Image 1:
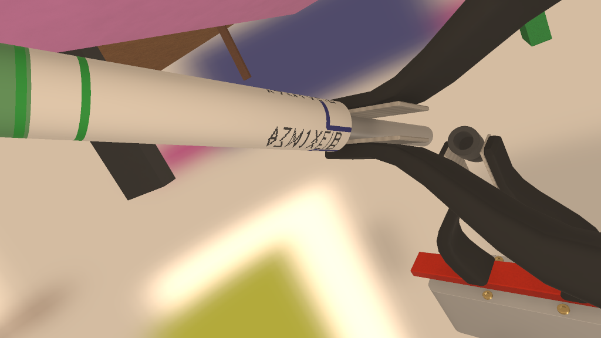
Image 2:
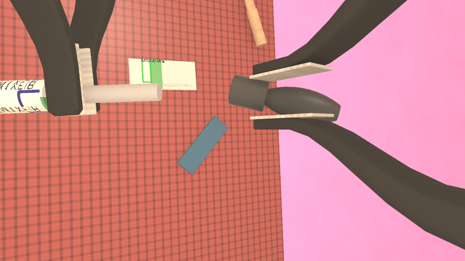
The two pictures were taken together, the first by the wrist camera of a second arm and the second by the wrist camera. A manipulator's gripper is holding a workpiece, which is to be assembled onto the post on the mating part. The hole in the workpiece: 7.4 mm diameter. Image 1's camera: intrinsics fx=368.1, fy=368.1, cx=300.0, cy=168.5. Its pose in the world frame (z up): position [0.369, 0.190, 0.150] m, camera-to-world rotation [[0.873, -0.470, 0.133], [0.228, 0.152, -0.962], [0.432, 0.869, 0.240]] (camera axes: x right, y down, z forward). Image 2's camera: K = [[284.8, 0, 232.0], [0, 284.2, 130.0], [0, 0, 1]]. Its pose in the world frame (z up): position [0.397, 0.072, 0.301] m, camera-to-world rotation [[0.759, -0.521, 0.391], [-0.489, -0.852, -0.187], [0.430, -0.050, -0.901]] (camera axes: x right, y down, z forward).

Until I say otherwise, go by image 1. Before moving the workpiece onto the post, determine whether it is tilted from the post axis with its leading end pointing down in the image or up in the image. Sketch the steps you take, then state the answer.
Leading end at (463, 140)
30 mm back along its center line: (476, 152)
If it were straight, that would be at (494, 143)
The difference has a component of 10.3 px down in the image
At about 2.24 px/mm, that's 10.3 / 2.24 = 4.6 mm
Its tail end leans asin(4.6 / 30) = 9° that way, so its leading end points up in the image
Answer: Up

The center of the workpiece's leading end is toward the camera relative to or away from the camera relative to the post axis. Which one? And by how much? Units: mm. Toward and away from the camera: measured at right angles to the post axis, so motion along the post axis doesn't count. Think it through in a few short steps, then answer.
Image 1: leading end at (463, 140), post at (423, 136)
Image 2: leading end at (232, 89), post at (159, 91)
Let g be the gap along the axis, d the offset away from image 1's camera, and s the offset downward in image 1
s ≈ 0.0 mm
In image 1 it looks 14.7 mm out along the axis: 0.52 g - 0.86 d = 14.7
In image 2 it looks 27.3 mm out along the axis: 0.95 g + 0.03 d - 0.3 s = 27.3
Solving: g = 28.7 mm, d = 0.3 mm
Answer: Away, 0.3 mm

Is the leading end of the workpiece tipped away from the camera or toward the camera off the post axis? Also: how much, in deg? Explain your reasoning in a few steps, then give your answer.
Leading end at (463, 140)
30 mm back along its center line: (476, 152)
If it were straight, that would be at (494, 143)
The difference has a component of 15.9 px away from the camera
At about 2.28 px/mm, that's 15.9 / 2.28 = 7.0 mm
Its tail end leans asin(7.0 / 30) = 13° that way, so its leading end points toward the camera
Answer: Toward, 13 degrees
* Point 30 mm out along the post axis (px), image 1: (464, 140)
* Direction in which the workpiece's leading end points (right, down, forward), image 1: [-0.56, -0.11, -0.82]
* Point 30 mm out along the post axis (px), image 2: (236, 89)
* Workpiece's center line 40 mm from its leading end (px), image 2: (337, 112)
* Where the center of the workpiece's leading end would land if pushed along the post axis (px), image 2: (159, 91)
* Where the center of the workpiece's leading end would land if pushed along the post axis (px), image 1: (423, 136)

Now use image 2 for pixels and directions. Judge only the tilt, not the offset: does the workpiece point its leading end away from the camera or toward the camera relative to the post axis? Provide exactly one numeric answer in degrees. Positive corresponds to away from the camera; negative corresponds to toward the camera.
8
